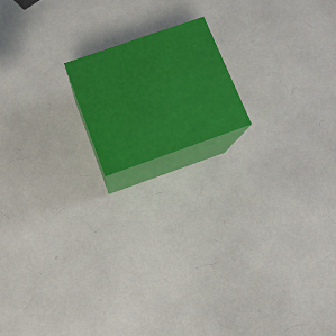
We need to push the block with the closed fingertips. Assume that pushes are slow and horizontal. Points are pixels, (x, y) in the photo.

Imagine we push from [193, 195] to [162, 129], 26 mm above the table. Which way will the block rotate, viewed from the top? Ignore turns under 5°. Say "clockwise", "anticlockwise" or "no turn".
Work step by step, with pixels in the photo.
In the photo, it goes mostly up.
The center of mass is at [152, 112].
The push's line passes through the center of mass.
Pushing up, through the center of mass, slides it with almost no turn.
Answer: no turn
